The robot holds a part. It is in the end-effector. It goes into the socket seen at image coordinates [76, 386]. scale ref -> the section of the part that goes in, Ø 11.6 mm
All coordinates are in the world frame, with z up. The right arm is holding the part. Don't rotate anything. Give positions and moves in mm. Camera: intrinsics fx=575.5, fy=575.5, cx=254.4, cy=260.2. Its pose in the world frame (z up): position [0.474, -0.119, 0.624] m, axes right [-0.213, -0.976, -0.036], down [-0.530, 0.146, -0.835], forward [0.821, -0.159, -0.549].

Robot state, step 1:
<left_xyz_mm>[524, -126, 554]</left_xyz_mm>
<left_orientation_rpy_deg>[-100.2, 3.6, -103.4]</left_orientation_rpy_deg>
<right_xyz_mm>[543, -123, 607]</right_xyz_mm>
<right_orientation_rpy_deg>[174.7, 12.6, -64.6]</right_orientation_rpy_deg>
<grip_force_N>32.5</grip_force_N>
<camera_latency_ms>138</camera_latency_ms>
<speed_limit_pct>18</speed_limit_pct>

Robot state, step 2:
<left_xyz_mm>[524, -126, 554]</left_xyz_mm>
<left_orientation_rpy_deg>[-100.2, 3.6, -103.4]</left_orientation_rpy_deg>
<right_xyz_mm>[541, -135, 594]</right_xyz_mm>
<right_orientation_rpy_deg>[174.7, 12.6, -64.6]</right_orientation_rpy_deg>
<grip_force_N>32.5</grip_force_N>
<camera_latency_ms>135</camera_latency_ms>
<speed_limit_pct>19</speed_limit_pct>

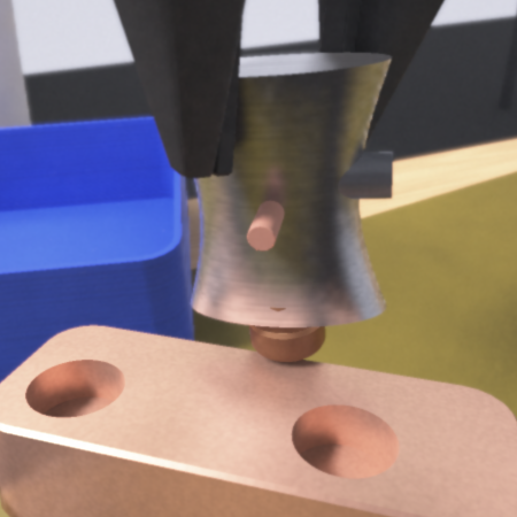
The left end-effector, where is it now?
[524, -126, 554]
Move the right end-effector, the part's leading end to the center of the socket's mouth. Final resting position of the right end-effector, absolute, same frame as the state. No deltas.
[537, -103, 596]
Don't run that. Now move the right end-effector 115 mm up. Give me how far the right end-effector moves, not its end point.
[0, 0, 115]
